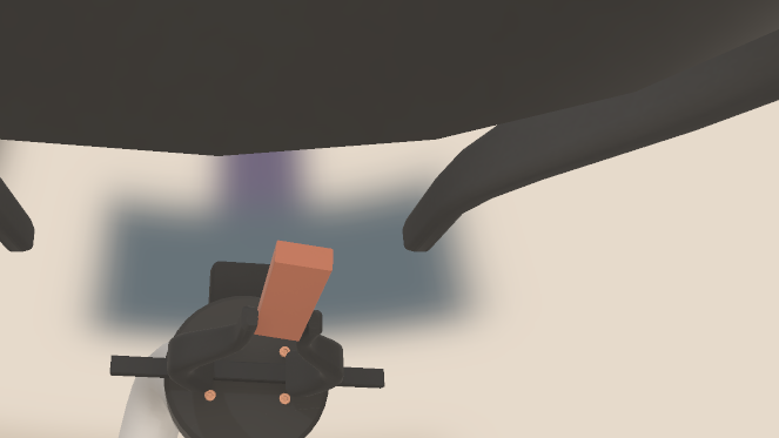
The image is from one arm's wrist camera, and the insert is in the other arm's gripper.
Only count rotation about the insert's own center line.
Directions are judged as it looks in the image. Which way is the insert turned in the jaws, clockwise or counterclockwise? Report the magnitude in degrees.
7 degrees clockwise
